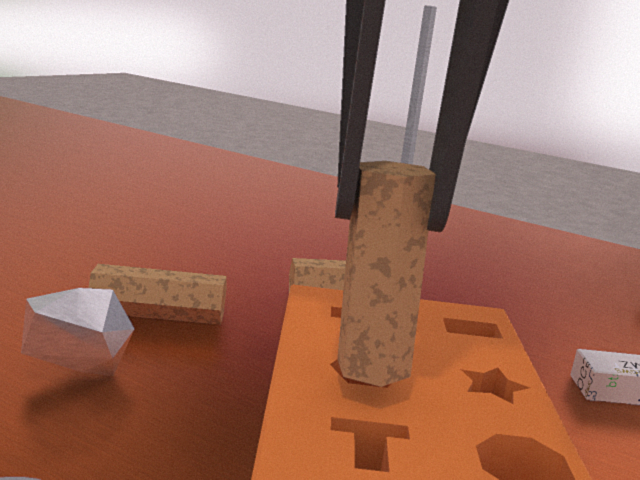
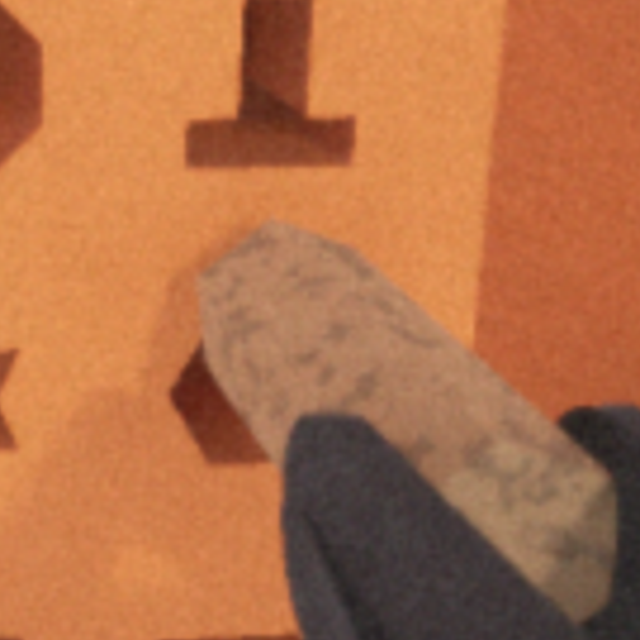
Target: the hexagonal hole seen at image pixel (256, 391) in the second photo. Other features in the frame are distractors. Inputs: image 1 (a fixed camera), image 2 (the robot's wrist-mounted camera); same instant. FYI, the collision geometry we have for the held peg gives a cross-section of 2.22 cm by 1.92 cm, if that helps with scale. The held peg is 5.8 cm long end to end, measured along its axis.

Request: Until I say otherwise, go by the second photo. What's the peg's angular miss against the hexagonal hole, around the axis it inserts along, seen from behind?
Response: 21.0 degrees clockwise

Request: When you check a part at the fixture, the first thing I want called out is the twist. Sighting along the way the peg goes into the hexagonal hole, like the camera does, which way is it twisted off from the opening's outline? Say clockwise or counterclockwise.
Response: clockwise

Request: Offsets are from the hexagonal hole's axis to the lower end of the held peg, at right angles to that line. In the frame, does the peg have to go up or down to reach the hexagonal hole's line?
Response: It has to go down in the frame.

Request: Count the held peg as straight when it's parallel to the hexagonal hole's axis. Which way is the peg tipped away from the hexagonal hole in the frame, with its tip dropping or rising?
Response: rising

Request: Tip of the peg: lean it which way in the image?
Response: Right

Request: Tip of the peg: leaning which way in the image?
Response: Left

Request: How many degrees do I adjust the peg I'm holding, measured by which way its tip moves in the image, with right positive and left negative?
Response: 2.1°
